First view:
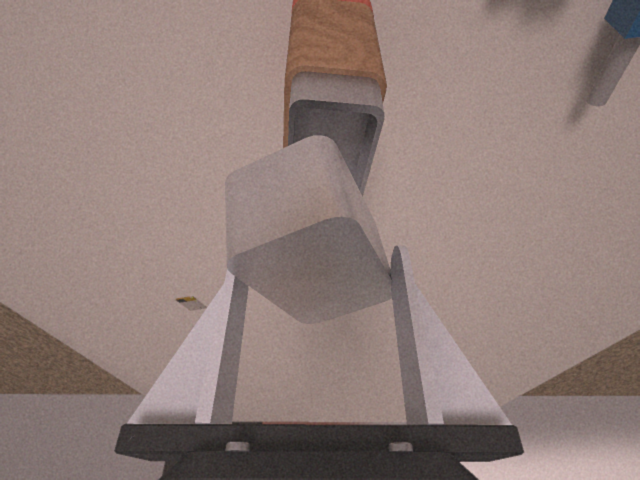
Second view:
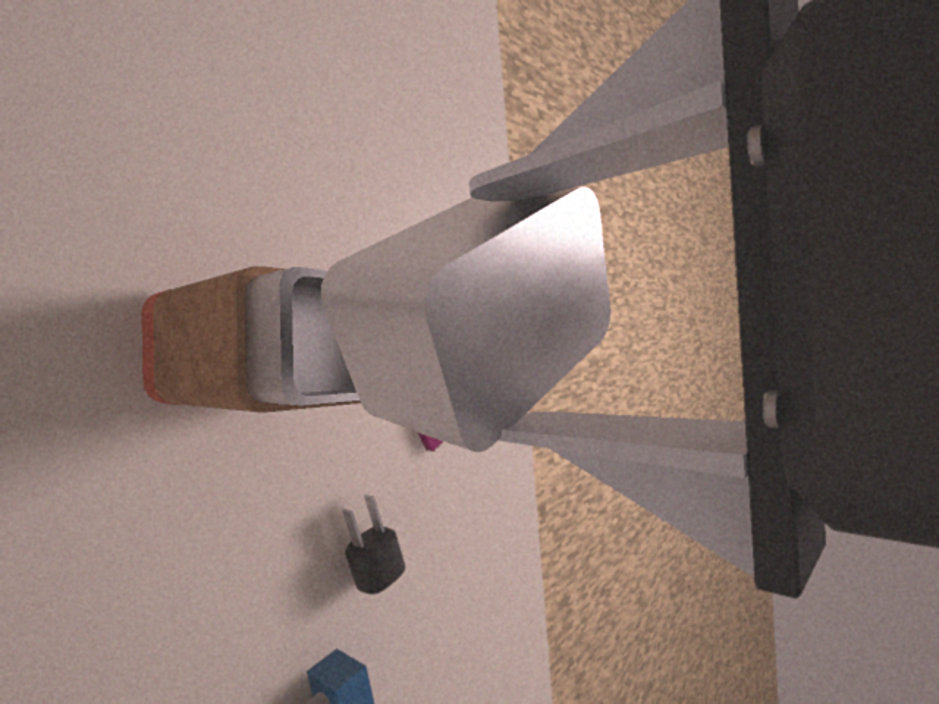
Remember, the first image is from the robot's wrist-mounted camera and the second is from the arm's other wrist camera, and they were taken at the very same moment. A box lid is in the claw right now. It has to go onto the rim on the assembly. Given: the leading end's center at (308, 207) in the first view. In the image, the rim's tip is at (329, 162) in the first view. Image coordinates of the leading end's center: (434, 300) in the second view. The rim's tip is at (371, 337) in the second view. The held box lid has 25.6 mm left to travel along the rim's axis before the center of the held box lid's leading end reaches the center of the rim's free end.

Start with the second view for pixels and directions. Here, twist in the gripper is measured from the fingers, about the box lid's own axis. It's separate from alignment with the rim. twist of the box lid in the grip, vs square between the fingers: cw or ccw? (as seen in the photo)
ccw

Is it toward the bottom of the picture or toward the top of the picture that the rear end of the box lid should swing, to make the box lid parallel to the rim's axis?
Up

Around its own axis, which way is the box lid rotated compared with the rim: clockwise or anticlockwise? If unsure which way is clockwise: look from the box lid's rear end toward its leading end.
Anticlockwise

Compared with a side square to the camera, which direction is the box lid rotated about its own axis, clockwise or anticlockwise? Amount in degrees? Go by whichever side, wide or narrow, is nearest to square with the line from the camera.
Anticlockwise, 29 degrees
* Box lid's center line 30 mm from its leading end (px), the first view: (322, 277)
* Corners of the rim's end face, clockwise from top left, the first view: (289, 97), (387, 106), (359, 209), (285, 204)
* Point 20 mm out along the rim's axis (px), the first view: (330, 198)
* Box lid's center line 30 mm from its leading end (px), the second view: (531, 310)
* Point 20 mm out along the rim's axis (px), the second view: (419, 333)
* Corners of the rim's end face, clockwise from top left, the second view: (279, 264), (439, 284), (441, 392), (281, 407)
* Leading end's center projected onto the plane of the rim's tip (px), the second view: (370, 308)
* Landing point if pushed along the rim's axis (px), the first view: (310, 160)
